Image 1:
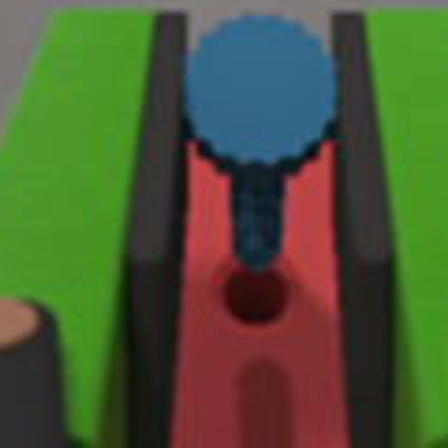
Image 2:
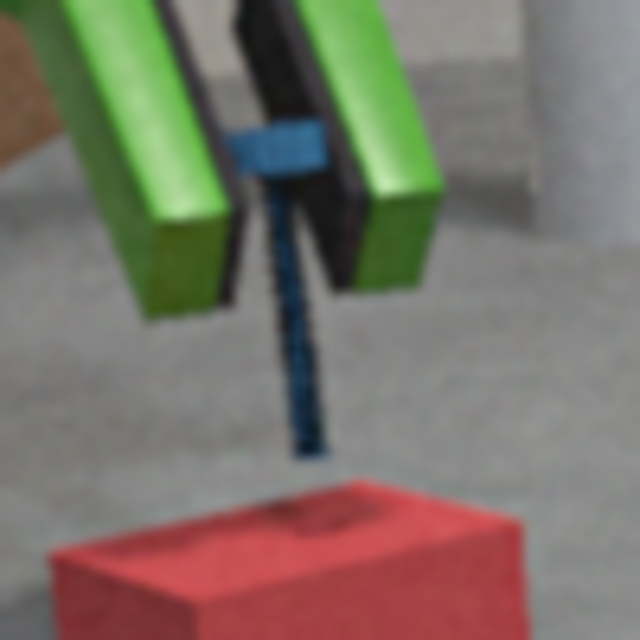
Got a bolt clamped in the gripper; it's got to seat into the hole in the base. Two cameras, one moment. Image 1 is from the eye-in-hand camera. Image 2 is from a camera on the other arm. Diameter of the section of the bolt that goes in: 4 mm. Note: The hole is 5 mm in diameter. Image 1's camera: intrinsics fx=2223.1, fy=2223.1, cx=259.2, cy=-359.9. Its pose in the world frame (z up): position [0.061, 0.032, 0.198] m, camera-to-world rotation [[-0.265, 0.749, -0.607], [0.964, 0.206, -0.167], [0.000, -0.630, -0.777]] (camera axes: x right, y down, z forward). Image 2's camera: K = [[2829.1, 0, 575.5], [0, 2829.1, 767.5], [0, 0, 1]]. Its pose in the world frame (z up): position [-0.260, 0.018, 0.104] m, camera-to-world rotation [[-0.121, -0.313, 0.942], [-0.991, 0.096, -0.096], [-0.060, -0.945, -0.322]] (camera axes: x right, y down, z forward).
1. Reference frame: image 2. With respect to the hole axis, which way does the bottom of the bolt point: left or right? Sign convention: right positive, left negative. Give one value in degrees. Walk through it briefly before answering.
Bottom at (311, 459)
20 mm back along its center line: (283, 239)
If it were straight, that would be at (291, 241)
The difference has a component of 8.3 px left
At about 11.12 px/mm, that's 8.3 / 11.12 = 0.7 mm
Its rear end leans asin(0.7 / 20) = 2° that way, so its bottom points right
Final answer: +2

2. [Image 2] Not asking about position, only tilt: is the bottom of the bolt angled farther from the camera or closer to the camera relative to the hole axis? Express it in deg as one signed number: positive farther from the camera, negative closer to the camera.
-6

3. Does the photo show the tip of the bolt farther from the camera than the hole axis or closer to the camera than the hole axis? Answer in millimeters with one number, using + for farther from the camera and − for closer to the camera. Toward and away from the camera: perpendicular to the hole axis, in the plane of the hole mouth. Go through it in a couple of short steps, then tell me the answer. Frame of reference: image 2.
Image 2: bottom at (311, 459), hole at (317, 527)
Image 1: bottom at (256, 244), hole at (255, 289)
Let g be the gap along the axis, d the offset away from image 2's camera, and s the offset to the right in image 2
s ≈ 0.1 mm
In image 2 it looks 6.3 mm out along the axis: 0.97 g + 0.23 d = 6.3
In image 1 it looks 3.1 mm out along the axis: 0.39 g - 0.88 d + 0.26 s = 3.1
Solving: g = 6.6 mm, d = -0.6 mm
Final answer: -0.6

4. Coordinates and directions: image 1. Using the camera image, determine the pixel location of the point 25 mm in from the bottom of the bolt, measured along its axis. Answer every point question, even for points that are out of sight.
(258, 116)

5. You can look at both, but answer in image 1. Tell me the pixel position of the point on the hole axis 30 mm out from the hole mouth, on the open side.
(254, 96)

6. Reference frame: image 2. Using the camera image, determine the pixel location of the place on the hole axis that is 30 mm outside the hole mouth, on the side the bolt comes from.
(287, 202)

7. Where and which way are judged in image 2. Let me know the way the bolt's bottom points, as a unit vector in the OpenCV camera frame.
[0.11, 0.97, 0.23]

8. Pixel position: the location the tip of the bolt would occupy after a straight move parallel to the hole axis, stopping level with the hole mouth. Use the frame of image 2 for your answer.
(318, 528)

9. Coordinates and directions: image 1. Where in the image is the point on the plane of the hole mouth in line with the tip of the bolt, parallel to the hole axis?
(256, 281)
